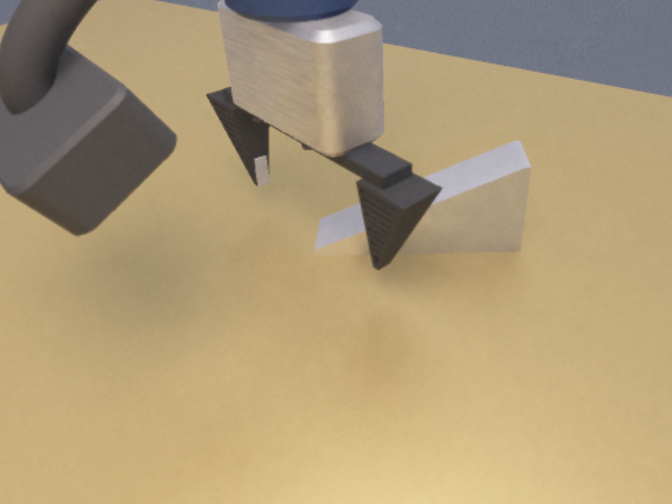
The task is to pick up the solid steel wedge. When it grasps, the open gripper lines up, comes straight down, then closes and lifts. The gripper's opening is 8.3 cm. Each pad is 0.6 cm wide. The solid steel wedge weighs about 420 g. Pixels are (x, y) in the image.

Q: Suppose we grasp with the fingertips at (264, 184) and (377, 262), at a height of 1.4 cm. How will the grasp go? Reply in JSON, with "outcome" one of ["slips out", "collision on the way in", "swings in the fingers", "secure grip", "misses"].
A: {"outcome": "misses"}
